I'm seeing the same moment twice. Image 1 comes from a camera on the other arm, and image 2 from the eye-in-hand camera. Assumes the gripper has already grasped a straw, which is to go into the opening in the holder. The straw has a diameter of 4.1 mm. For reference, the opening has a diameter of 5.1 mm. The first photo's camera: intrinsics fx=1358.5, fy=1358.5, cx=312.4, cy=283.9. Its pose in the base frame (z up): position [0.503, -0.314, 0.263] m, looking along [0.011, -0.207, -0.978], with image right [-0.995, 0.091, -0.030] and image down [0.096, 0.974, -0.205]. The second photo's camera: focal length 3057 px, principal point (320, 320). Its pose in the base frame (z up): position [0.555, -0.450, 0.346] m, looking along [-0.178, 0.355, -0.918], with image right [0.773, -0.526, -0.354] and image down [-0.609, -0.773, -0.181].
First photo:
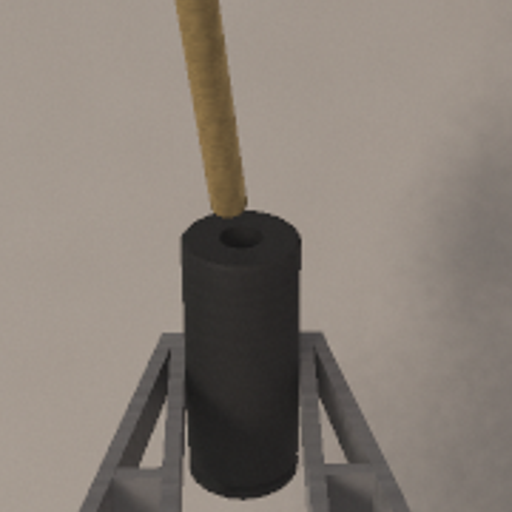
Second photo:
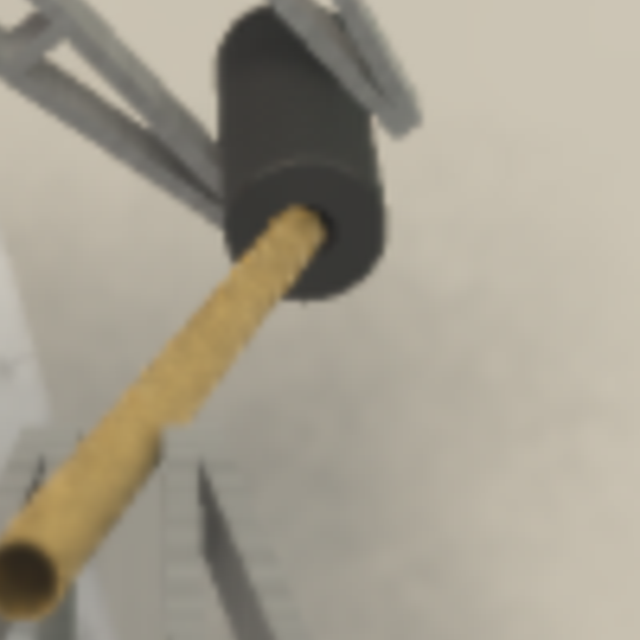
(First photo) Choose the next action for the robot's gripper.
Swing the straw's tail end 5° right and 21° away from the camera, pivoting on its leading end. Move the straw 1.3 mm right and 3.2 mm away from the camera. Then push it straight in.

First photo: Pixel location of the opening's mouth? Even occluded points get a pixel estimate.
(240, 237)

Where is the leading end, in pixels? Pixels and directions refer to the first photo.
(228, 203)

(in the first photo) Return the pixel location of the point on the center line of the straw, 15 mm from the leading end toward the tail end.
(213, 107)

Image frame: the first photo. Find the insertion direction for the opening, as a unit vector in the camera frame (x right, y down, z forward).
[-0.02, 0.85, 0.53]

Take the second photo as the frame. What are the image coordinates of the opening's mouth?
(306, 233)

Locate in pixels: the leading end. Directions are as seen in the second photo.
(297, 232)

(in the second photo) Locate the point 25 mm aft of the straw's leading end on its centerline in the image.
(258, 281)

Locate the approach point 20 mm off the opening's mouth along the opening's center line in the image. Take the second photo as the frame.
(319, 353)

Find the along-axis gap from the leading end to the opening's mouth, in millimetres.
6.2 mm

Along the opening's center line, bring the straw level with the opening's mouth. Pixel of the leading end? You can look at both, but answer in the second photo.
(294, 198)

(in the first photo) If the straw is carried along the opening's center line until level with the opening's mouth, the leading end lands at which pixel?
(229, 251)

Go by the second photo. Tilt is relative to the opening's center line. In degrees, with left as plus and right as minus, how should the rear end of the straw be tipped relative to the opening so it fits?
-7°

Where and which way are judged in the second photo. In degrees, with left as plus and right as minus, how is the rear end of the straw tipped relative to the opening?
+7°
